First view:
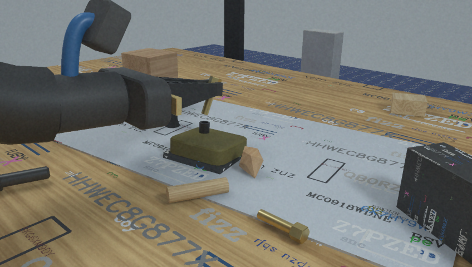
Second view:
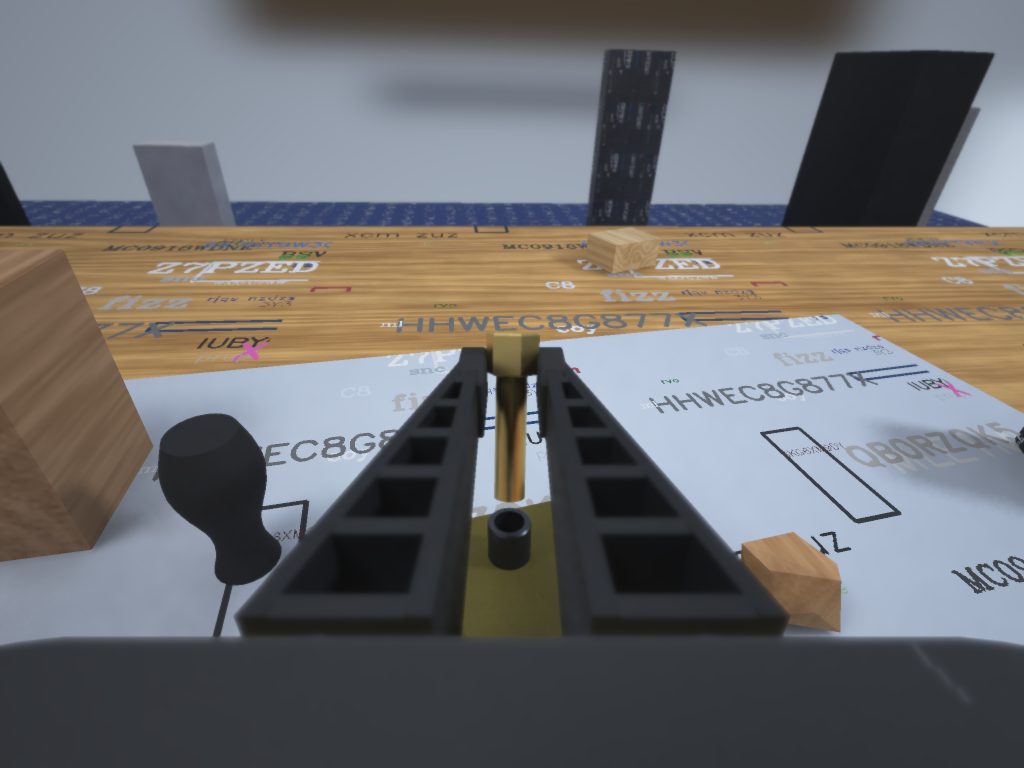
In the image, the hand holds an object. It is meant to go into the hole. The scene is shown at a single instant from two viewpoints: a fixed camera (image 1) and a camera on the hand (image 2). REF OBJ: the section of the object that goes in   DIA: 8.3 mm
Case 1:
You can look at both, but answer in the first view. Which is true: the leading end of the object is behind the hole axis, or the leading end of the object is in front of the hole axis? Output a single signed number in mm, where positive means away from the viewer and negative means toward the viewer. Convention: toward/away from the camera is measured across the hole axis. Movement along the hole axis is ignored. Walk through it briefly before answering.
The first view: tip at [204, 114], hole at [204, 122]
The second view: tip at [509, 496], hole at [509, 521]
Let g be the gap along the axis, d the offset away from the first view's camera, and s the offset to the right in the first view
s ≈ -0.4 mm
In the first view it looks 8.9 mm out along the axis: 0.96 g + 0.27 d = 8.9
In the second view it looks 0.0 mm across the axis (right is positive): -0.78 d + 0.62 s = 0.0
Solving: g = 9.4 mm, d = -0.3 mm
Answer: -0.3
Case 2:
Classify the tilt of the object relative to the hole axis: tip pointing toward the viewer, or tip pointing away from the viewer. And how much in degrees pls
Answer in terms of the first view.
Toward, 11°
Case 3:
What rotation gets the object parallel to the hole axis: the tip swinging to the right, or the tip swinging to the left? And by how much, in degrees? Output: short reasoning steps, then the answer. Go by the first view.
Tip at [204, 114]
30 mm back along its center line: [212, 89]
If it were straight, that would be at [205, 88]
The difference has a component of 7.0 px to the right
At about 0.88 px/mm, that's 7.0 / 0.88 = 8.0 mm
Its rear end leans asin(8.0 / 30) = 15° that way, so its tip points to the left
Answer: Right, 15°
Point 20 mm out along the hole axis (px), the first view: [205, 105]
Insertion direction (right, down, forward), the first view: [-0.06, 0.95, 0.29]
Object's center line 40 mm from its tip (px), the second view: [512, 347]
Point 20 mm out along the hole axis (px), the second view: [509, 462]
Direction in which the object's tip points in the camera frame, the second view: [-0.02, 0.99, 0.15]
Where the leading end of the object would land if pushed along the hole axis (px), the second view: [509, 523]
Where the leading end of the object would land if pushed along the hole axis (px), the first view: [204, 122]
